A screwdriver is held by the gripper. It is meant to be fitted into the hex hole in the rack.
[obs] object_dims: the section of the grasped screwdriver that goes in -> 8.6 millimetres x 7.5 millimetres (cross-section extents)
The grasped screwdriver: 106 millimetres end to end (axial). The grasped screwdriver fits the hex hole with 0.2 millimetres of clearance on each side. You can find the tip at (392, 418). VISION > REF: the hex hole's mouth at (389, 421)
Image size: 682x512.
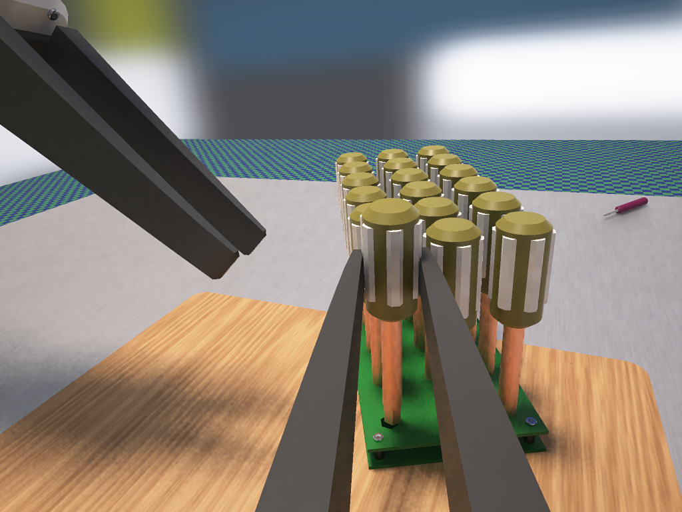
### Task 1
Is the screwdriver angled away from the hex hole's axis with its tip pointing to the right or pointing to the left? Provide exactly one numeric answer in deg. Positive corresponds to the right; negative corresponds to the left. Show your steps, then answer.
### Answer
Tip at (392, 418)
50 mm back along its center line: (391, 331)
If it were straight, that would be at (389, 327)
The difference has a component of 2.3 px to the right
At about 2.42 px/mm, that's 2.3 / 2.42 = 1.0 mm
Its tail end leans asin(1.0 / 50) = 1° that way, so its tip points to the left
=> -1
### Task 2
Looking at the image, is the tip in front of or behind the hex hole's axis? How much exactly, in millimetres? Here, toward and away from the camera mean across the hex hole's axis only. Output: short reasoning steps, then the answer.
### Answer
Tip at (392, 418), hex hole at (389, 421)
Gap along the axis ≈ 2.2 mm
Pushed straight in, it lands at (392, 422)
Its miss has a component of 0.5 px toward the viewer
Scale that way ≈ 1.62 px/mm
Offset = 0.5 / 1.62 = 0.3 mm
=> 0.3 mm in front
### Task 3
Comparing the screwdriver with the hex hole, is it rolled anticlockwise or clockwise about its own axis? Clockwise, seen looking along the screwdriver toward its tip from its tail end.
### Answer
clockwise
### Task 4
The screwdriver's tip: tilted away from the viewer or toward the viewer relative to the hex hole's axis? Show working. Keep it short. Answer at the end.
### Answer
If it were straight, the screwdriver would be seen about 46° from end-on
It's seen about 42° from end-on
Its tail end leans 46 - 42 = 4° toward the viewer, so its tip points away from the viewer
=> away
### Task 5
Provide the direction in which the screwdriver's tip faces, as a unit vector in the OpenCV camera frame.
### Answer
[0.06, 0.89, 0.46]
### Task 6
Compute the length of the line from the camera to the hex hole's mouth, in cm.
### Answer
22.6 cm
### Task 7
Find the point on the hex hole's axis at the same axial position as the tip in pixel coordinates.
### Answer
(389, 418)
